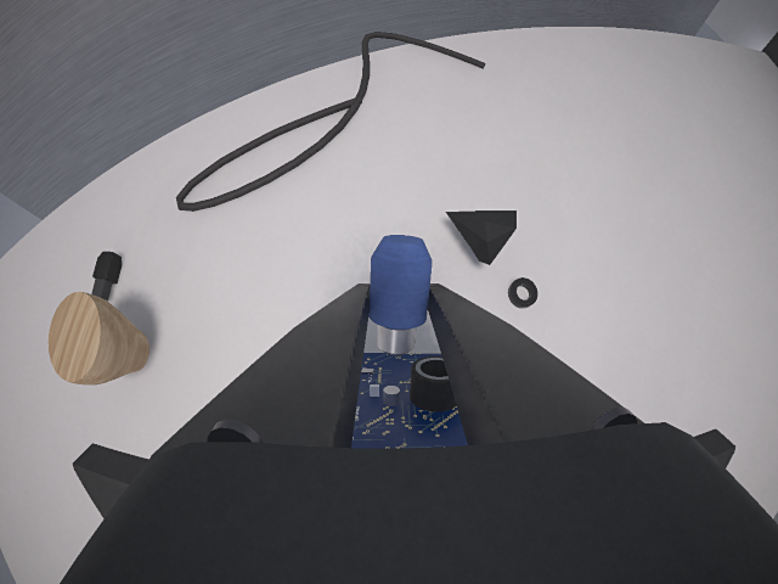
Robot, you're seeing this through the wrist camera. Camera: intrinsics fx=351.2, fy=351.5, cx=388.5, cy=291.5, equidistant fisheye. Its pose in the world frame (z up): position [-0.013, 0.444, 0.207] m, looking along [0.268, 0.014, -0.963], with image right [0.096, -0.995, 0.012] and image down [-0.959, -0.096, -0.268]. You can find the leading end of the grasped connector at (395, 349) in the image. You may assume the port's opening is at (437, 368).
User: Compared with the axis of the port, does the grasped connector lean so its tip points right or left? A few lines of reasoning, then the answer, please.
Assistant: Tip at (395, 349)
30 mm back along its center line: (400, 275)
If it were straight, that would be at (397, 273)
The difference has a component of 3.6 px right
At about 2.8 px/mm, that's 3.6 / 2.8 = 1.3 mm
Its tail end leans asin(1.3 / 30) = 2° that way, so its tip points left
So: Left
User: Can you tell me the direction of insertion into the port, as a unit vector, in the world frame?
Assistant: [-0.84, -0.07, -0.54]
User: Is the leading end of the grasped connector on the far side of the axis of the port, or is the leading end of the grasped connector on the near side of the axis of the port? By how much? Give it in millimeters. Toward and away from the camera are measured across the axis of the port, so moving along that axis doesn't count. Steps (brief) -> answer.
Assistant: Tip at (395, 349), port at (437, 368)
Gap along the axis ≈ 13.5 mm
Pushed straight in, it lands at (394, 378)
Its miss has a component of 13.1 px to the near side
Scale that way ≈ 1.21 px/mm
Offset = 13.1 / 1.21 = 10.8 mm
So: Near side, 10.8 mm
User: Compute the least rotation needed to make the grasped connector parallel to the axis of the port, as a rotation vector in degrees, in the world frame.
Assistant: [-1, 3, 2]
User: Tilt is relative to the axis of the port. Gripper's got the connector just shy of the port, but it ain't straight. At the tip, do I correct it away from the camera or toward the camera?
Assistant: Toward
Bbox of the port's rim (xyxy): [420, 359, 454, 377]
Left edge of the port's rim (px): (420, 367)
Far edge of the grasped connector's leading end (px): (396, 343)
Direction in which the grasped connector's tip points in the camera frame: [-0.06, 0.94, 0.34]
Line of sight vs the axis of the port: 61°
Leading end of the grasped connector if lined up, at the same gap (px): (439, 339)
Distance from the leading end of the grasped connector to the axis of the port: 20.7 mm
